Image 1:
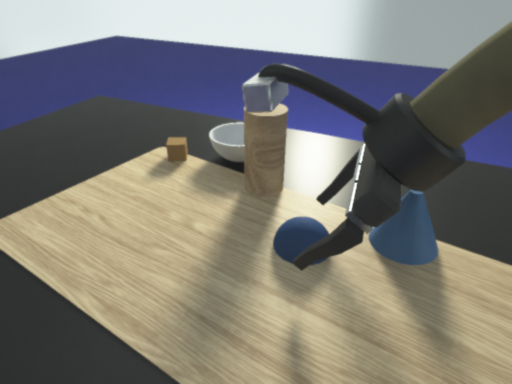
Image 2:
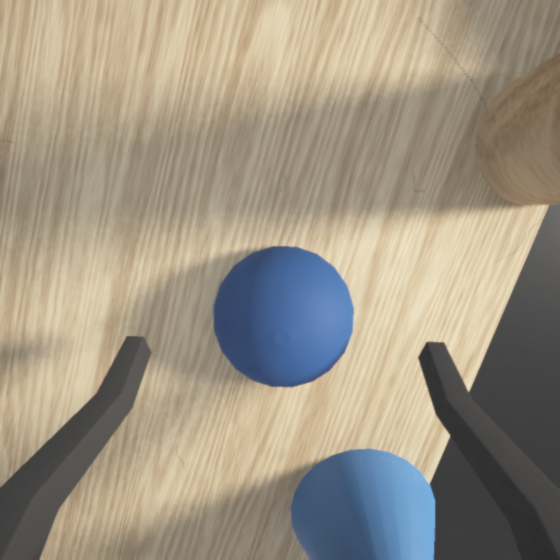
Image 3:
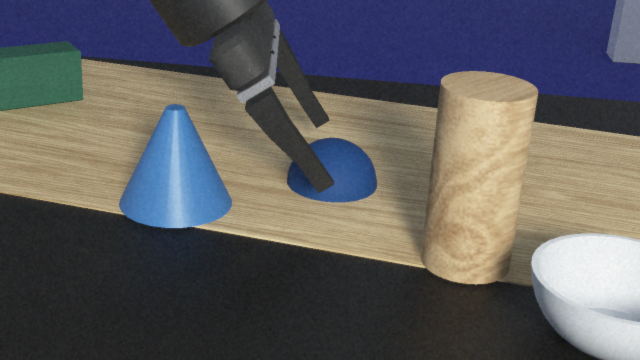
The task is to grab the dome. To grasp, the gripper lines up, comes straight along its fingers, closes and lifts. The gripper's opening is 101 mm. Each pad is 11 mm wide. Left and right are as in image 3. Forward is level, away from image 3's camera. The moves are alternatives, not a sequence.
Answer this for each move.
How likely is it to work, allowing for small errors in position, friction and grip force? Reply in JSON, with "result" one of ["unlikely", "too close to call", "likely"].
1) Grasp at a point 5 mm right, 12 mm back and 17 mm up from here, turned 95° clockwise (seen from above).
{"result": "unlikely"}
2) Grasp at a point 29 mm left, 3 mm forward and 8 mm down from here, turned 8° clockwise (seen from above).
{"result": "unlikely"}
